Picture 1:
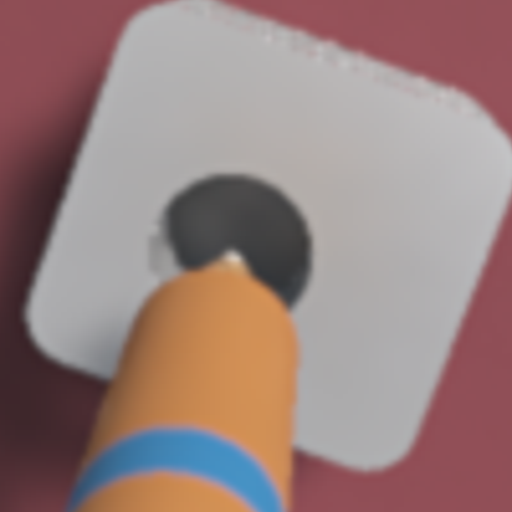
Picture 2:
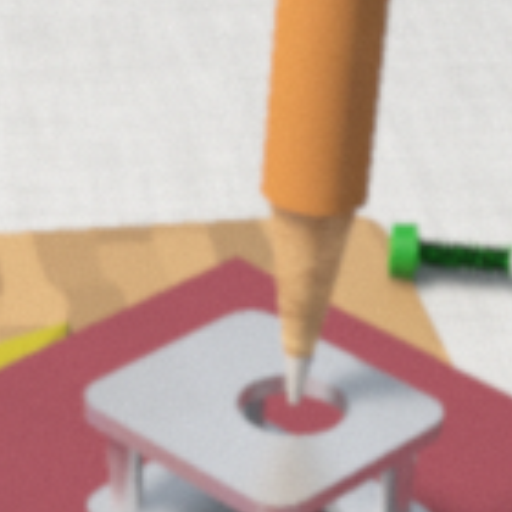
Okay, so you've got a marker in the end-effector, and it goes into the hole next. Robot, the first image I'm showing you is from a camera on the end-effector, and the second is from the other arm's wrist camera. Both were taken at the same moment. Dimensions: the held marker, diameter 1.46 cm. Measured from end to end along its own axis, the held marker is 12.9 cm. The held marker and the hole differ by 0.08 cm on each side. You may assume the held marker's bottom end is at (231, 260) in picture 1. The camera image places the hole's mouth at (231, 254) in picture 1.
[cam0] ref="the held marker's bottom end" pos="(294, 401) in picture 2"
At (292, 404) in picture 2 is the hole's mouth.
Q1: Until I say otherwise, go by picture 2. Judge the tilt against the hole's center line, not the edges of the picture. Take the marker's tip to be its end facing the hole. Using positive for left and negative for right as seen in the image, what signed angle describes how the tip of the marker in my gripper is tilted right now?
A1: 2°
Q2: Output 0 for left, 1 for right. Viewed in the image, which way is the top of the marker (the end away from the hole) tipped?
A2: 1
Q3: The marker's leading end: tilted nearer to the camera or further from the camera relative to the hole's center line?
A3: Nearer
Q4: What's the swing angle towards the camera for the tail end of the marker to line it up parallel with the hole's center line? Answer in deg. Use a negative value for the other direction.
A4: 6
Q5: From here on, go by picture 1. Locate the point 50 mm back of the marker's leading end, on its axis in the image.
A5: (197, 425)
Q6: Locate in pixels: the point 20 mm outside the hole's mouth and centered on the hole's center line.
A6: (221, 287)
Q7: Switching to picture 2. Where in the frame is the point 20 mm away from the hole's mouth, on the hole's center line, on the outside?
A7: (298, 280)
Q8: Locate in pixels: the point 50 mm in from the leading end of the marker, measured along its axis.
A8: (327, 56)
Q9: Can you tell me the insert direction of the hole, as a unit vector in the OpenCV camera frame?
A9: [-0.05, 0.77, 0.63]
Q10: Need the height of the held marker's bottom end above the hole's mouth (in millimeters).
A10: 0.2 mm
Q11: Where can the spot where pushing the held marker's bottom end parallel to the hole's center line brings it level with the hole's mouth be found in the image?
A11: (294, 403)
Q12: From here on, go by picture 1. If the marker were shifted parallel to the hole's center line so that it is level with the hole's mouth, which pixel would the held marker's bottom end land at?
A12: (231, 260)
